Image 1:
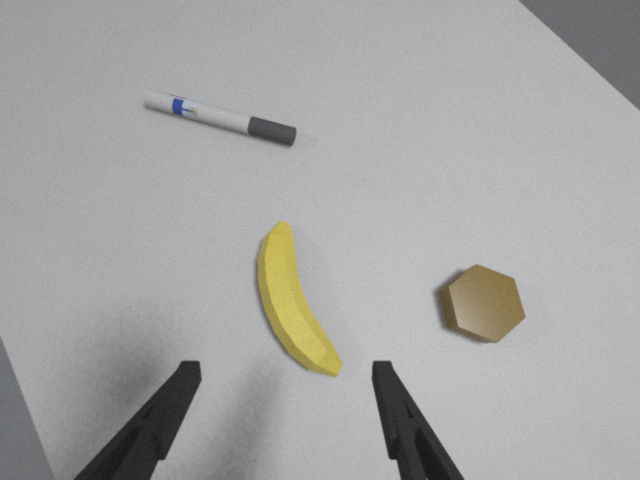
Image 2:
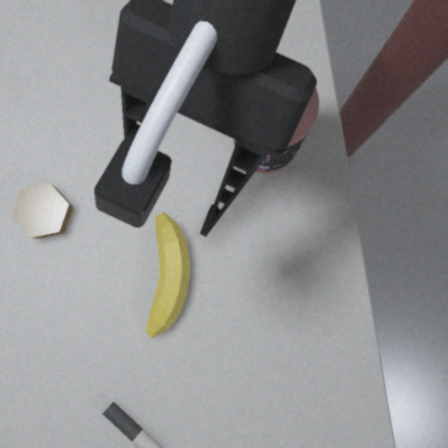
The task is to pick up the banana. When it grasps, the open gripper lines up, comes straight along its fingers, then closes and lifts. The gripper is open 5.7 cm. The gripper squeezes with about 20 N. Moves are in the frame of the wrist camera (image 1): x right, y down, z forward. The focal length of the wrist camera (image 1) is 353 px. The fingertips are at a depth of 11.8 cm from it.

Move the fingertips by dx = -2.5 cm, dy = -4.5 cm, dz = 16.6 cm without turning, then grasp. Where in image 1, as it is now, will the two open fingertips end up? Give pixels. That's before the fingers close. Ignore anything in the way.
(240, 238) and (311, 238)

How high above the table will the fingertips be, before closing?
0.9 cm

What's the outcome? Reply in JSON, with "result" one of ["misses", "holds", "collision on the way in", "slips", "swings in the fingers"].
{"result": "holds"}

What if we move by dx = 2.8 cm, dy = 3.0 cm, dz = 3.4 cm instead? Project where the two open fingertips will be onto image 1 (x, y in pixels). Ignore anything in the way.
(293, 411) and (425, 411)

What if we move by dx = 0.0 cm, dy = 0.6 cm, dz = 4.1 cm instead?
(231, 349) and (358, 349)
